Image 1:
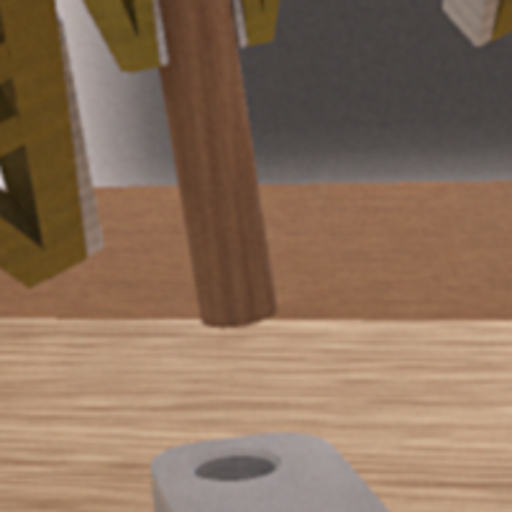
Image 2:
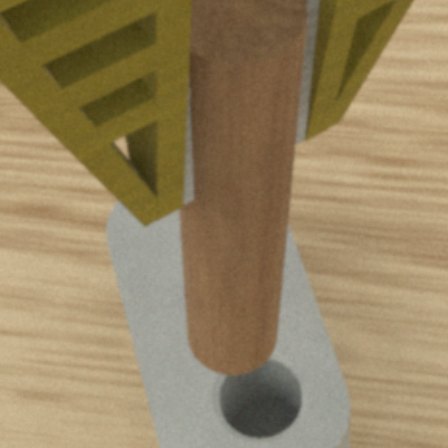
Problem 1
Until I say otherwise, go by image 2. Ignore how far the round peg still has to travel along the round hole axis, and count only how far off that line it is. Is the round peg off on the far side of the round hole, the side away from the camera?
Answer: Yes

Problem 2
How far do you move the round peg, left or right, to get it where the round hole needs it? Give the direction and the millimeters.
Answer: 2.1 mm right

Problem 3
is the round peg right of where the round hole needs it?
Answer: no

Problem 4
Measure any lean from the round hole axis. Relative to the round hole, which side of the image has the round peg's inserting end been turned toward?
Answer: Left

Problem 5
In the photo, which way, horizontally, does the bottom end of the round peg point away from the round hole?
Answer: Left

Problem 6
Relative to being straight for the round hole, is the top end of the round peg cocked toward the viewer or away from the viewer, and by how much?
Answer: Away from the viewer, 2°

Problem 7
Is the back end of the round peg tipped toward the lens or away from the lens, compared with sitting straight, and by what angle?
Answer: Away from the lens, 2°
